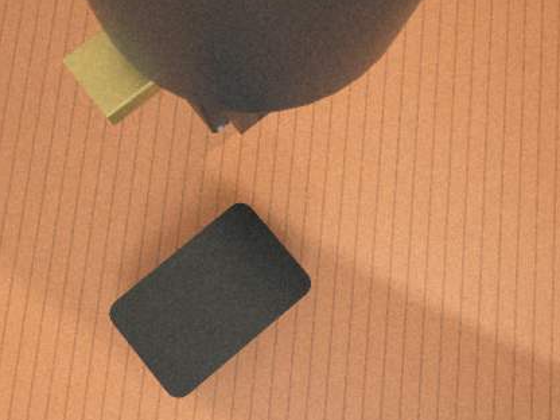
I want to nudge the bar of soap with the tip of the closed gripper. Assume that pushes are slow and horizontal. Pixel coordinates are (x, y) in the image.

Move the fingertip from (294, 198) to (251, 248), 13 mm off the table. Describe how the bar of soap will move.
It slides along with almost no turn.
